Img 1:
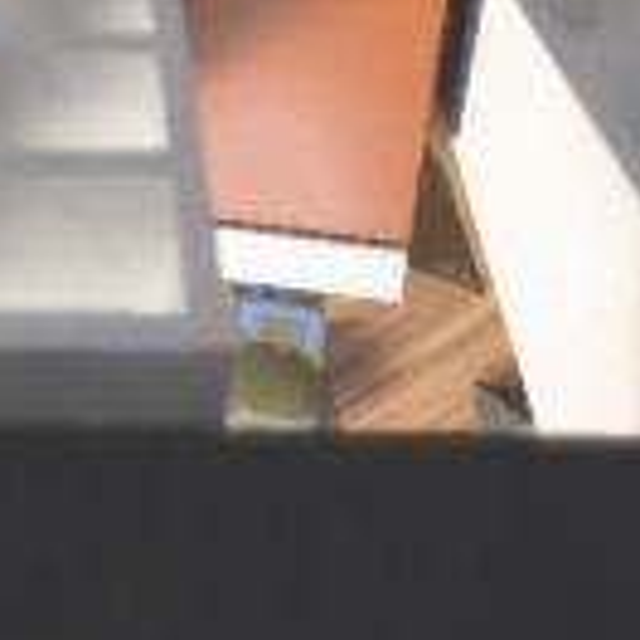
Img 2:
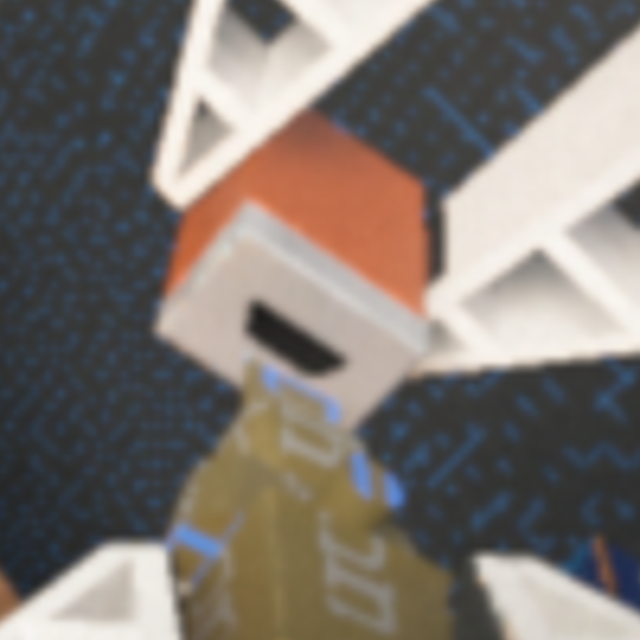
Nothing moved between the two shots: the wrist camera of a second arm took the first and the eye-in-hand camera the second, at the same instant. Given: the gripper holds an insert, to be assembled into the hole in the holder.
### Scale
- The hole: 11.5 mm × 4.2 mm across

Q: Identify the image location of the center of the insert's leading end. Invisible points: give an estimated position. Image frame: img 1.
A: (274, 292)

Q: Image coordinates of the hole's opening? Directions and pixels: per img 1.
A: (280, 231)

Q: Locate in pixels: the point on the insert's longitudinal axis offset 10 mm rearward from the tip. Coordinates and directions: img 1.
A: (276, 366)

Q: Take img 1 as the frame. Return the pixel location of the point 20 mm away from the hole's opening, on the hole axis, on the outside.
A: (266, 373)

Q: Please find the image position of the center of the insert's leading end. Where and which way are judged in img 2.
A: (284, 389)

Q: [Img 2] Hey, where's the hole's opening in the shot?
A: (290, 343)

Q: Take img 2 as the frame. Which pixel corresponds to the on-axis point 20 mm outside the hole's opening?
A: (278, 453)

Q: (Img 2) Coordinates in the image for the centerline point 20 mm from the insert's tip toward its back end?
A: (296, 513)

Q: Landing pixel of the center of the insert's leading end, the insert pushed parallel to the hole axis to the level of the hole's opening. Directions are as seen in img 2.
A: (289, 345)

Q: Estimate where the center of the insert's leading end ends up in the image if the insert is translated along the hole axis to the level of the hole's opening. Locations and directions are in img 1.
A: (280, 229)

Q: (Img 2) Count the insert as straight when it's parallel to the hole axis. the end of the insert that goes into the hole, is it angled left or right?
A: left

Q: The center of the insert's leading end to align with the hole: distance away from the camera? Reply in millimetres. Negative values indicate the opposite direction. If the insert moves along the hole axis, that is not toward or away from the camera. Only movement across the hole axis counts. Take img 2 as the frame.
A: -0.2

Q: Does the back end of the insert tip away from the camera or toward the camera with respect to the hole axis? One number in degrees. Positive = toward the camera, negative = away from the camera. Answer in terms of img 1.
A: 3
